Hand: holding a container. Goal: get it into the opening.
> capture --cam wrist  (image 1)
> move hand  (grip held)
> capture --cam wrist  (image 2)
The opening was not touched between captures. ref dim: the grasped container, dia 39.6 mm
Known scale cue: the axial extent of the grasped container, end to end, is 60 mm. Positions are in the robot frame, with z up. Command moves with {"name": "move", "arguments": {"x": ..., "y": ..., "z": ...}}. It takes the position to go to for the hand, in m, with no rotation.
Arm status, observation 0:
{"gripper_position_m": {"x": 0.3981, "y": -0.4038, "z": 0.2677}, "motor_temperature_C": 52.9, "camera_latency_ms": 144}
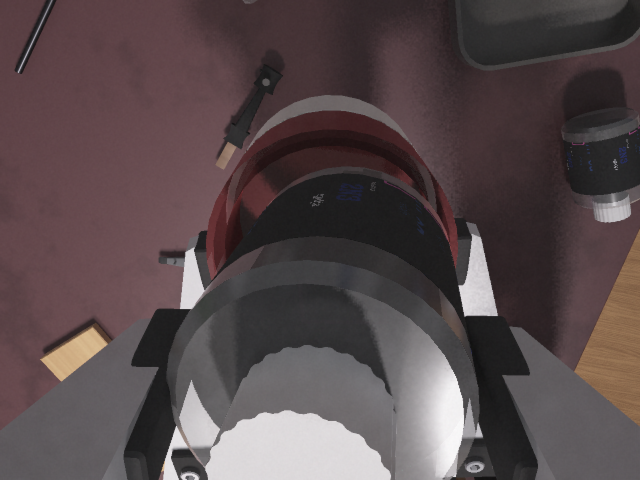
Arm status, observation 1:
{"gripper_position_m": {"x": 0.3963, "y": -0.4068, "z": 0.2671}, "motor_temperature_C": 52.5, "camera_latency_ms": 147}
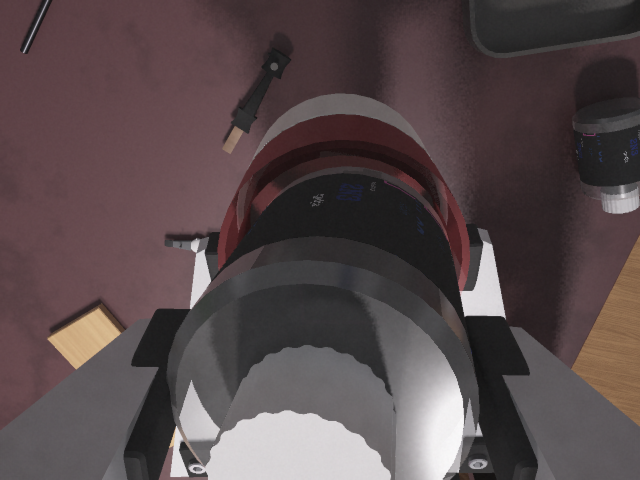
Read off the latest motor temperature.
52.5 C

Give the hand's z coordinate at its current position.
0.2671
